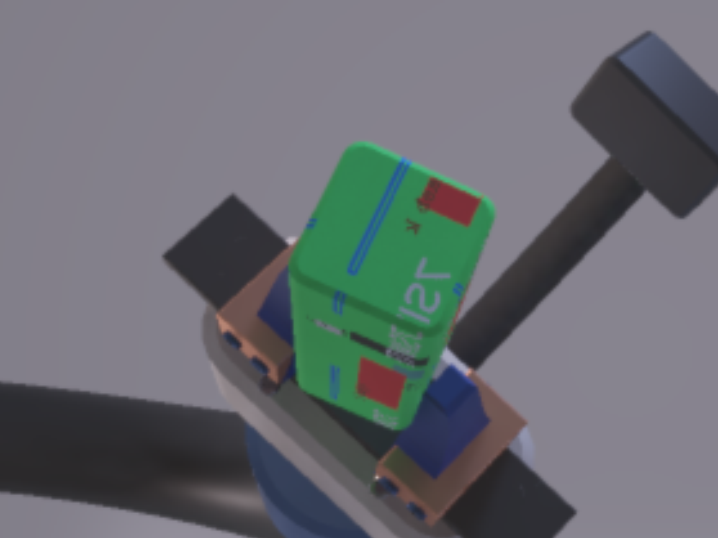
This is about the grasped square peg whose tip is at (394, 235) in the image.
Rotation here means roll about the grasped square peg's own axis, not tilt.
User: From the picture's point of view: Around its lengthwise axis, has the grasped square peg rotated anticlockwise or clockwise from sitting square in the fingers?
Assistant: anticlockwise
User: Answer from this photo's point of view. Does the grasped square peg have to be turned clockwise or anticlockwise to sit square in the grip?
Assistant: clockwise
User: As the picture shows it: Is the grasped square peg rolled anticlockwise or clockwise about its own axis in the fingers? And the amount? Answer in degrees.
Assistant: 20° anticlockwise
